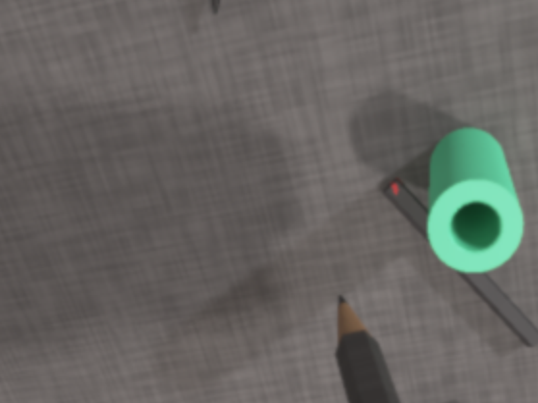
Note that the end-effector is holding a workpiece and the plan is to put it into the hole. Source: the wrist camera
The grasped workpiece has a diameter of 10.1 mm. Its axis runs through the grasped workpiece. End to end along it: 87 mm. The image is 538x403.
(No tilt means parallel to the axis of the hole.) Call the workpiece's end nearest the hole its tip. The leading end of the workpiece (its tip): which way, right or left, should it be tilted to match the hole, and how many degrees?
Right, 15.0°

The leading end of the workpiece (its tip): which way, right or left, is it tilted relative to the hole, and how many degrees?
Left, 15.0°

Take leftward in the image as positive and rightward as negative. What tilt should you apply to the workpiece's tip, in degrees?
-15.0°

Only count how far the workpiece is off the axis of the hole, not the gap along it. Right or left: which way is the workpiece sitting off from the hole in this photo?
left

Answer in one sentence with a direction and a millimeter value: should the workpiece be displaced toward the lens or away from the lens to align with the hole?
It should be displaced 17.0 mm toward the lens.

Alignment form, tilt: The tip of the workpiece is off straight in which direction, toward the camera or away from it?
The tip is off straight by 5.2° toward the camera.

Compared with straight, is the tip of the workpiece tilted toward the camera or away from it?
The tip is tilted 5.2° toward the camera.
